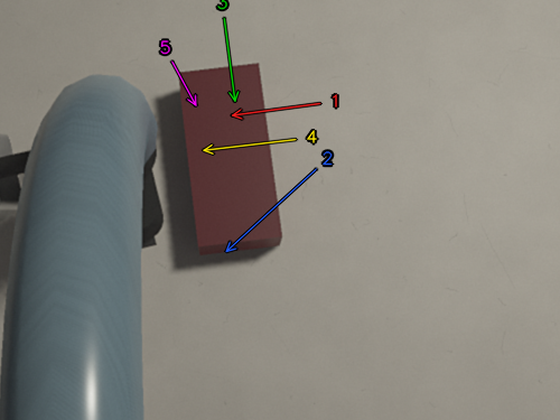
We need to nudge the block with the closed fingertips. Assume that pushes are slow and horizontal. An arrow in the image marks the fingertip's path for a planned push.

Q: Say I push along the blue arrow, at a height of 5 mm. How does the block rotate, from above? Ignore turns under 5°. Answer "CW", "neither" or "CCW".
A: CW
